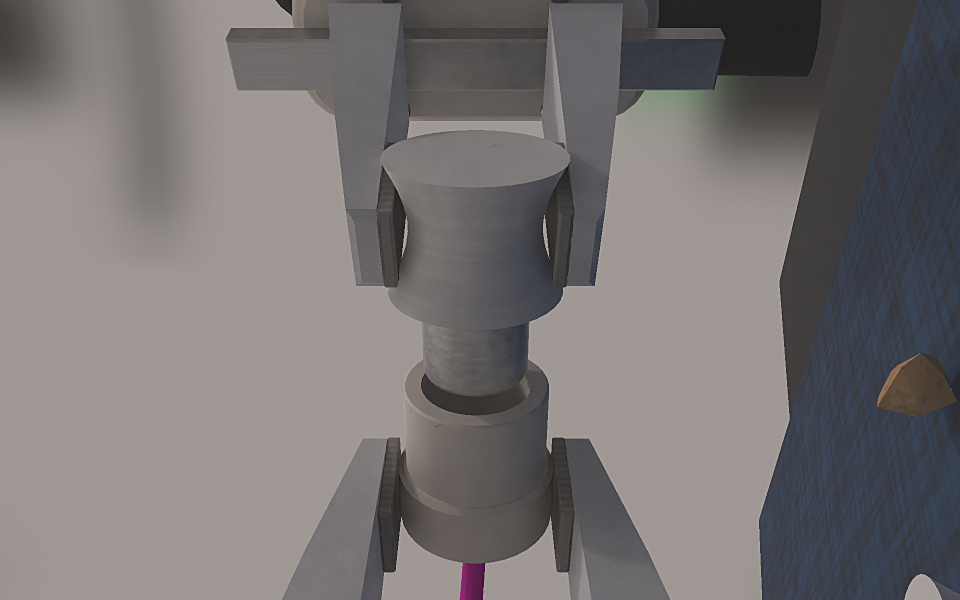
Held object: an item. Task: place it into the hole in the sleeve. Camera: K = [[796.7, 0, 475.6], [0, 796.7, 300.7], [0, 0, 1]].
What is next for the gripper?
It's lined up and straight, so push it straight in.
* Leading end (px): (475, 368)
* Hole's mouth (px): (476, 383)
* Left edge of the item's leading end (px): (426, 368)
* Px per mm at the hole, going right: 5.7
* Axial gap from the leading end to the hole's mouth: 3.0 mm
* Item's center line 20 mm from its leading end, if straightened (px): (475, 263)
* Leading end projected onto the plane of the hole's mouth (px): (475, 382)
